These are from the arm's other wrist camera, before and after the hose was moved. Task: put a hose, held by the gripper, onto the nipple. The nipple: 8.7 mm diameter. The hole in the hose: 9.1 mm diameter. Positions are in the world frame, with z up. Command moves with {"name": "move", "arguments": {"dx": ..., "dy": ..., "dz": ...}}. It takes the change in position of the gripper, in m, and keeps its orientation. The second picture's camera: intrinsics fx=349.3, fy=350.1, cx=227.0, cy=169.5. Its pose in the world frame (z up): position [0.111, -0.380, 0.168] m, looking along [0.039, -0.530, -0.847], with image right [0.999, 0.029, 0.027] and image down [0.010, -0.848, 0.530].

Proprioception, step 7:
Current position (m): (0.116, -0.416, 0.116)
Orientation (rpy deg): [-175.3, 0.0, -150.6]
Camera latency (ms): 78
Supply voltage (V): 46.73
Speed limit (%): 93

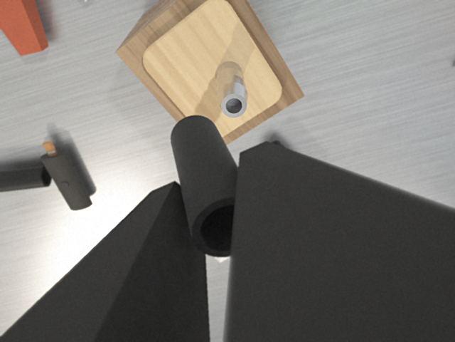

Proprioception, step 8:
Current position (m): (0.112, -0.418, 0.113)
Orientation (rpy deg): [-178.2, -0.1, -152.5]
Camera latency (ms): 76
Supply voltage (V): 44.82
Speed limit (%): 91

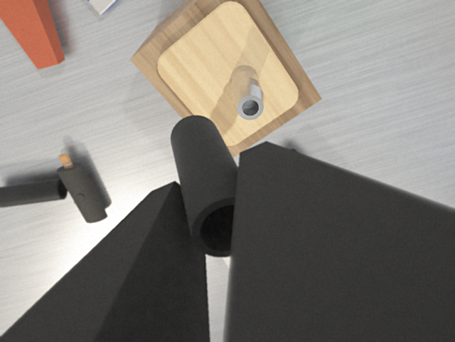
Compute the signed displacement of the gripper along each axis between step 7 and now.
(-0.004, -0.002, -0.003)
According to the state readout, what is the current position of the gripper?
(0.112, -0.418, 0.113)
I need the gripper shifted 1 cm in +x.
{"name": "move", "arguments": {"dx": 0.010, "dy": 0.000, "dz": 0.000}}
